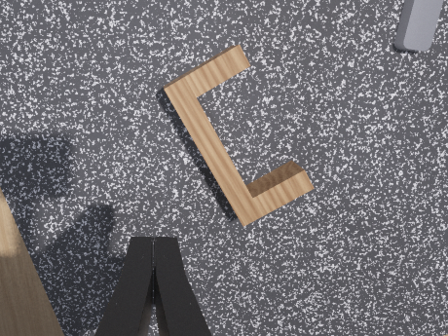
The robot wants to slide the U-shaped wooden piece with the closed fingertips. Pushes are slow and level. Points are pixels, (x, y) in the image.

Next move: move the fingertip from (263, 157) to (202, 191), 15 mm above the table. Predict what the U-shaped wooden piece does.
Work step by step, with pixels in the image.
In the image, it goes mostly left.
The center of mass is at (226, 142).
The push's line passes below the center of mass.
Pushing left, below the center of mass, turns it clockwise.
Answer: It slides, and turns clockwise by about 30° (seen from above).
